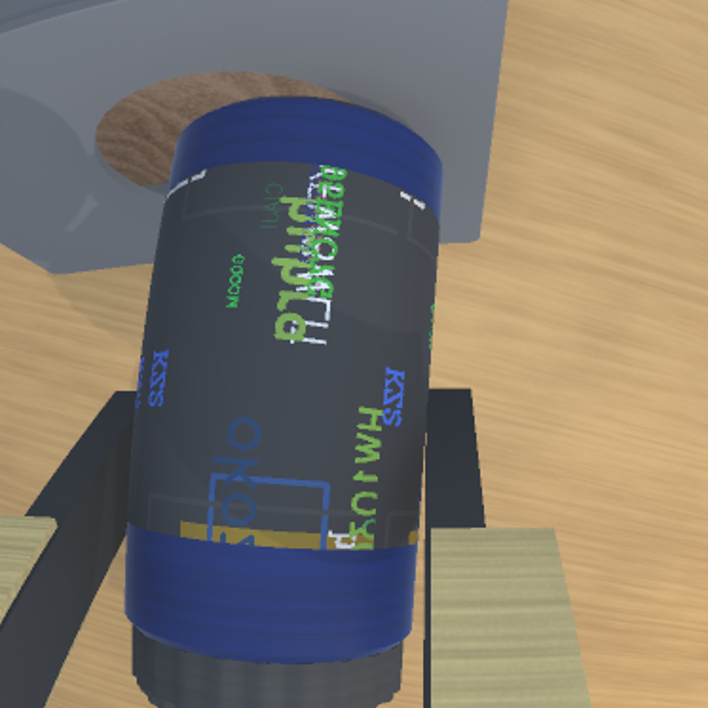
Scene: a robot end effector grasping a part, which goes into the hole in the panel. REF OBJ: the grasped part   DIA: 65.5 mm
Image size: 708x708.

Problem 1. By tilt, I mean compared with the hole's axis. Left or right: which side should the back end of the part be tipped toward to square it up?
Right
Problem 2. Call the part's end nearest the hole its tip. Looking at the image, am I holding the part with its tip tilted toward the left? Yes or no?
No
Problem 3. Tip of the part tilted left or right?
Right
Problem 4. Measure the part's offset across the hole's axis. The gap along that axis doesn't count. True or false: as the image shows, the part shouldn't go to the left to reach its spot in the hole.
False
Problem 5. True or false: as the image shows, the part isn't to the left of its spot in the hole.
True
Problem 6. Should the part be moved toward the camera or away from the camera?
away from the camera
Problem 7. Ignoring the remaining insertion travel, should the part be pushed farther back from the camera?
Yes.
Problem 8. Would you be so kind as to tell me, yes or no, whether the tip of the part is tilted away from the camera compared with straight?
No
